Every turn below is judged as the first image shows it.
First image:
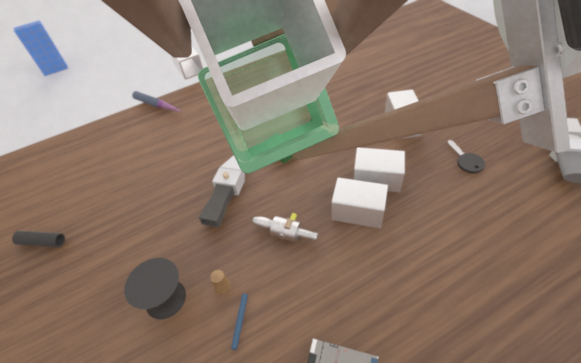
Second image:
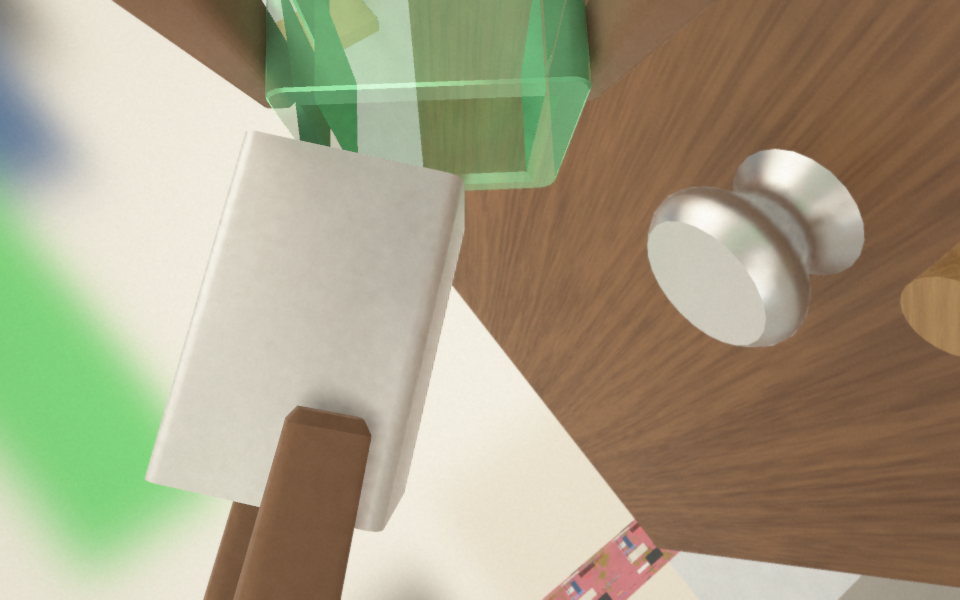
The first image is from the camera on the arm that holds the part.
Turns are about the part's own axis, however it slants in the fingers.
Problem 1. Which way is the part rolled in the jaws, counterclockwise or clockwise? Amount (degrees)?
counterclockwise, 21°
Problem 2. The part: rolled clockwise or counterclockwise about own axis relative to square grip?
counterclockwise
